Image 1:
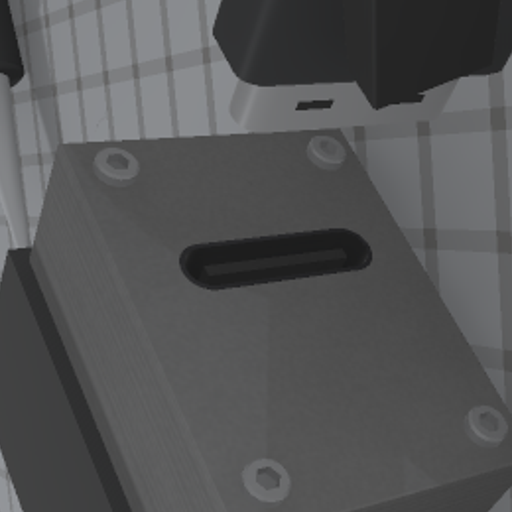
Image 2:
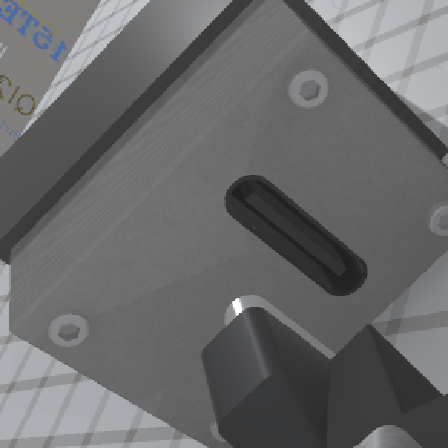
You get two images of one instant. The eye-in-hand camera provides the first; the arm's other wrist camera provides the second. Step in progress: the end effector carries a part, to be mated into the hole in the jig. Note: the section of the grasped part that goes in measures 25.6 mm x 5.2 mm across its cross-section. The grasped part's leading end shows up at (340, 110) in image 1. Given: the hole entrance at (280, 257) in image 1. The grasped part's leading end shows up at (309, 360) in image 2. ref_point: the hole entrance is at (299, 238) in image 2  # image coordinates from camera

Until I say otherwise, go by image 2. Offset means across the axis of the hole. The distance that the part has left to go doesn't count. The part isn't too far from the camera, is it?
No, it isn't.
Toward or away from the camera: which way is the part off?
Toward the camera
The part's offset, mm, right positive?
-6 mm
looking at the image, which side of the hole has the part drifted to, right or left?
left
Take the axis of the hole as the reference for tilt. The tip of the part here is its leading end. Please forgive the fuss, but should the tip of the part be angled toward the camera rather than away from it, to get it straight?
Yes
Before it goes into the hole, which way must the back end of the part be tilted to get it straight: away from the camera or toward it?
The back end must be tilted 2.0° away from the camera.
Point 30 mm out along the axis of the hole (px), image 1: (366, 81)
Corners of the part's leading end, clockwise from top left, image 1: (222, 99), (425, 87), (446, 120), (242, 136)
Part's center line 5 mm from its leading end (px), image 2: (320, 386)
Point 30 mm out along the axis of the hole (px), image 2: (363, 360)
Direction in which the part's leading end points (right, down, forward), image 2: [-0.29, -0.44, 0.85]
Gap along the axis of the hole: 30 mm
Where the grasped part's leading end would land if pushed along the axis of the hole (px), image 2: (254, 237)
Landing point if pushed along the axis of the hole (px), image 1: (255, 286)
